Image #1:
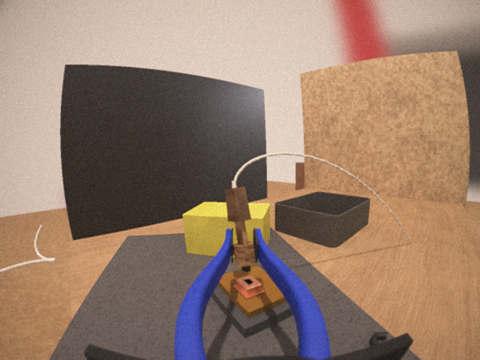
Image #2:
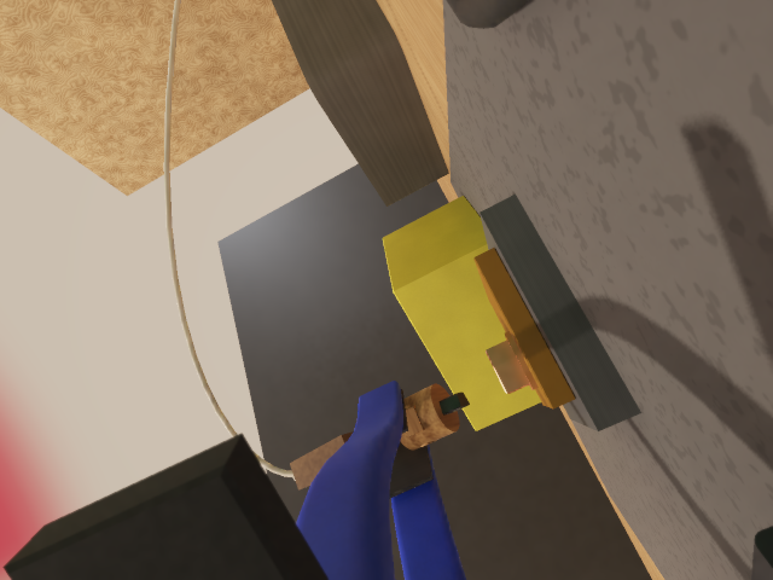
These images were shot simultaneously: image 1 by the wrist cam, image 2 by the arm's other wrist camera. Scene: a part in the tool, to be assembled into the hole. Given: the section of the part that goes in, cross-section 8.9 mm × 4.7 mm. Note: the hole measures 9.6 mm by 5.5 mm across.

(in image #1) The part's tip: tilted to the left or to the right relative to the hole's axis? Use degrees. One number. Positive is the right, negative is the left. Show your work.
Tip at (246, 270)
50 mm back along its center line: (237, 210)
If it were straight, that would be at (245, 211)
The difference has a component of 7.6 px to the left
At about 1.32 px/mm, that's 7.6 / 1.32 = 5.8 mm
Its back end leans asin(5.8 / 50) = 7° that way, so its tip points to the right
Final answer: 7
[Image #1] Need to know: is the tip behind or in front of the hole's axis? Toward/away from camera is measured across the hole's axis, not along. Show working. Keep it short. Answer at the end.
Image #1: tip at (246, 270), hole at (248, 281)
Image #2: tip at (462, 399), hole at (496, 373)
Let g be the gap along the axis, d the offset away from image #1's camera, and s the offset to the right in image #1
s ≈ -1.2 mm
In image #1 it looks 8.9 mm out along the axis: 0.83 g + 0.55 d = 8.9
In image #2 it looks 13.3 mm out along the axis: 1.0 g - 0.02 d + 0.01 s = 13.3
Solving: g = 13.2 mm, d = -3.8 mm
Final answer: in front
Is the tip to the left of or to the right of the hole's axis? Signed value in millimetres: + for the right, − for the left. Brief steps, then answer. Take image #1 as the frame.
Tip at (246, 270), hole at (248, 281)
Gap along the axis ≈ 13.2 mm
Pushed straight in, it lands at (247, 283)
Its miss has a component of 1.5 px to the left
Scale that way ≈ 1.2 px/mm
Offset = 1.5 / 1.2 = 1.2 mm
Final answer: -1.2
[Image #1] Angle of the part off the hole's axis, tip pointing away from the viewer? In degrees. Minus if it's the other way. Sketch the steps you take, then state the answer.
If it were straight, the part would be seen about 59° from end-on
It's seen about 71° from end-on
Its back end leans 71 - 59 = 12° away from the viewer, so its tip points toward the viewer
Final answer: -12
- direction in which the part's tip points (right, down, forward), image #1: [0.15, 0.99, -0.08]
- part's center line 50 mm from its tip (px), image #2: (343, 455)
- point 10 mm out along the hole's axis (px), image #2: (468, 386)
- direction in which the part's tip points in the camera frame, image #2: [0.80, -0.48, -0.37]
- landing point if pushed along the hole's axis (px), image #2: (500, 381)
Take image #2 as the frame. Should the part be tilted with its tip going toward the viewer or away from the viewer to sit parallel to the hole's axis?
away
